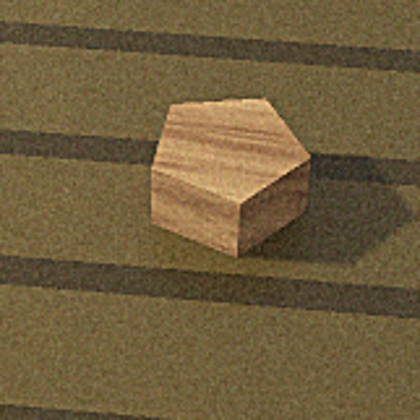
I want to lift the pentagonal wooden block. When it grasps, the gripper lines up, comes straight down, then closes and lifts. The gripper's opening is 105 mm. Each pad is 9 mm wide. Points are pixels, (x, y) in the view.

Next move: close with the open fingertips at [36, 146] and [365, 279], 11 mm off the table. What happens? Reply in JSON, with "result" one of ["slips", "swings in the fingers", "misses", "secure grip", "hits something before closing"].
{"result": "secure grip"}
